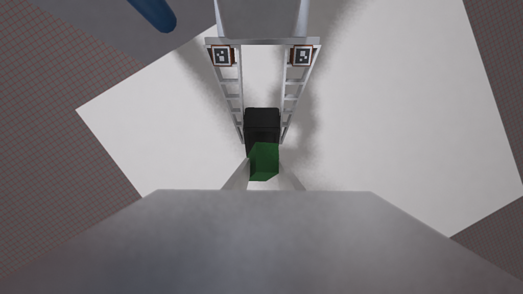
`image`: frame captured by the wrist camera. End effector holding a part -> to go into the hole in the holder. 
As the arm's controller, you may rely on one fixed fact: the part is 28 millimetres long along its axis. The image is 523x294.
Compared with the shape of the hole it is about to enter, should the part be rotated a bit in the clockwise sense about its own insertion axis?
No

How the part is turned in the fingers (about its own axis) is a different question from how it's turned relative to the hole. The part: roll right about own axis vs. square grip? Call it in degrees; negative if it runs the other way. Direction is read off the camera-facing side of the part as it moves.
15

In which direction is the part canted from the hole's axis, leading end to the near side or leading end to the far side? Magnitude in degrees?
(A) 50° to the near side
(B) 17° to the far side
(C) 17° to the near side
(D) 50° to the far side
C

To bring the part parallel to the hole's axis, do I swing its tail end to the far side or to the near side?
near side

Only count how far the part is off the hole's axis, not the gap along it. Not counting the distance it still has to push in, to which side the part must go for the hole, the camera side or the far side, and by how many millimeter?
To the far side, 14.1 mm.

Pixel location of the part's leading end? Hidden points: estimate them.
(261, 150)

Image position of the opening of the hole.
(261, 149)

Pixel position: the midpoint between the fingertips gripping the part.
(263, 166)

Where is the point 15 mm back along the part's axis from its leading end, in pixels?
(261, 164)

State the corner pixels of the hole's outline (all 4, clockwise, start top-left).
(248, 134), (274, 134), (272, 161), (250, 161)

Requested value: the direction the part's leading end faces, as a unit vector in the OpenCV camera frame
[-0.02, -0.94, 0.35]

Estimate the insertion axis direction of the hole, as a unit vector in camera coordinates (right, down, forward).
[0.01, -0.80, 0.60]

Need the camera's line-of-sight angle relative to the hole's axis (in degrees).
54

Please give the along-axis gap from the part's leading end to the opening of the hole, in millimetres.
12.2

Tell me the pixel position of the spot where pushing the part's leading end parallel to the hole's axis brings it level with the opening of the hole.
(261, 141)
